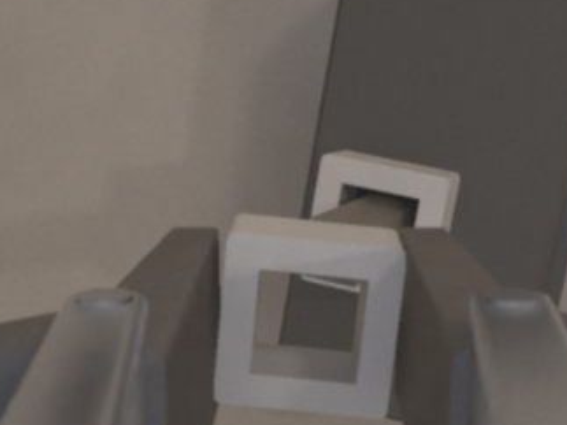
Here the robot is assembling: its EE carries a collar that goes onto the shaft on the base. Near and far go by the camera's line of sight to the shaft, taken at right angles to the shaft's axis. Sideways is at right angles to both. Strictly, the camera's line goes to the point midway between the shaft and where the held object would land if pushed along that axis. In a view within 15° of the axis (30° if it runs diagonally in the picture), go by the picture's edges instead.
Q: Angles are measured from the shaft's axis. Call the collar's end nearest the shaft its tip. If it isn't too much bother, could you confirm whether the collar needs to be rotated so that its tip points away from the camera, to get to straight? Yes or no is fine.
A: No

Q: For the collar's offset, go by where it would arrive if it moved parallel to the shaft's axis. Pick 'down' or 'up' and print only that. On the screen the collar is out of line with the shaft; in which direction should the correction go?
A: up

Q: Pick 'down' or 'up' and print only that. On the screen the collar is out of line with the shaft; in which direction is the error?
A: down

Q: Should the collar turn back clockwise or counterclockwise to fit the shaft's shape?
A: clockwise

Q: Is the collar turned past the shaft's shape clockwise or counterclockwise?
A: counterclockwise

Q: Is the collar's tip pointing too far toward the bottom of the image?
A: No

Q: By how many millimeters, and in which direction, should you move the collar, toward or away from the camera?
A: 3.4 mm toward the camera

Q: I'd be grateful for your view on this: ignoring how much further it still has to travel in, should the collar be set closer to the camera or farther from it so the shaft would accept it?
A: closer

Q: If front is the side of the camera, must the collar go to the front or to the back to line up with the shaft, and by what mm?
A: To the front, 3.4 mm.

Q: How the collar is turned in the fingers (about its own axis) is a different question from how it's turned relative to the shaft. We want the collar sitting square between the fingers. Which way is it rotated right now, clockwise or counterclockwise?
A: Right now it's rotated clockwise, by 6°.
